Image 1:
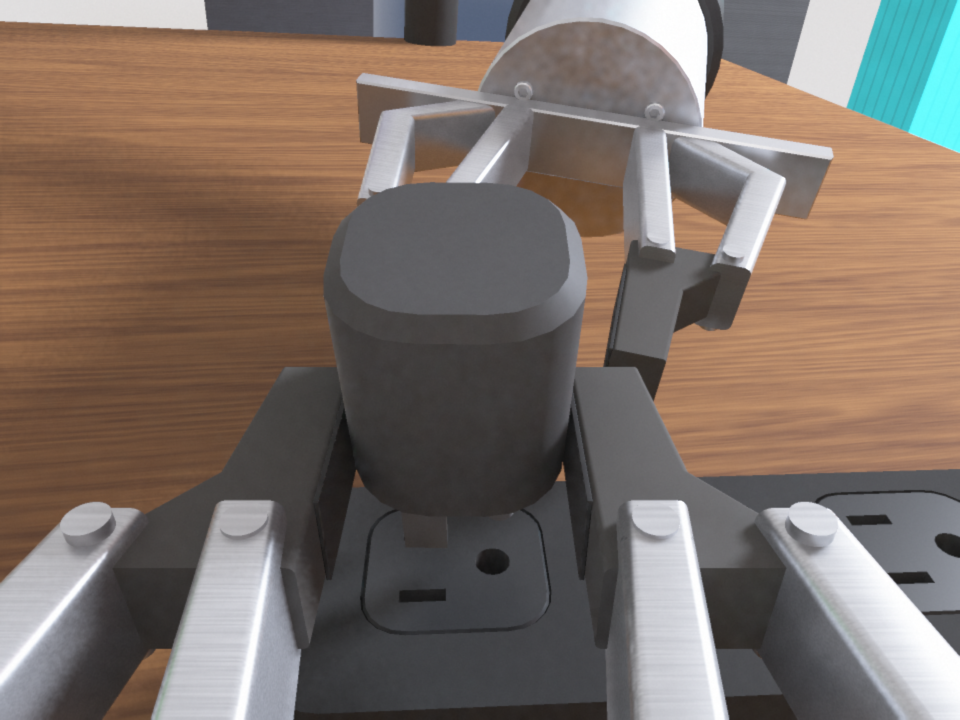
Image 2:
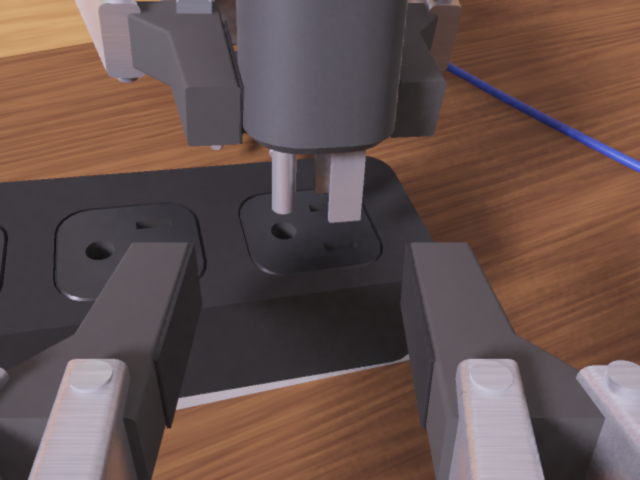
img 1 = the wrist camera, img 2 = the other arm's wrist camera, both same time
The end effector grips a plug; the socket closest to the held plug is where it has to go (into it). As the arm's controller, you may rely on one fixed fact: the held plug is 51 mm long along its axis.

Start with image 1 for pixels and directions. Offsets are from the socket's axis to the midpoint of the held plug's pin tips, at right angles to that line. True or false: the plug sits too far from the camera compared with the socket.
True
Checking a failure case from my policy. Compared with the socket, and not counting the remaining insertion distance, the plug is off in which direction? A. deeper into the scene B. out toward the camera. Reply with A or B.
A
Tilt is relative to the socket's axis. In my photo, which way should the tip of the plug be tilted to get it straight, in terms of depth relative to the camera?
Toward the camera
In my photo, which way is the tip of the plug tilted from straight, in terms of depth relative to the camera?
Away from the camera
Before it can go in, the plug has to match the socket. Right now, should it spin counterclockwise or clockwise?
counterclockwise
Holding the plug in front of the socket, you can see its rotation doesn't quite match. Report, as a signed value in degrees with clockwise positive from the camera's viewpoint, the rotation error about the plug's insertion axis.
+3 degrees
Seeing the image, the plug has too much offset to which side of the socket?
The right
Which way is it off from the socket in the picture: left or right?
Right
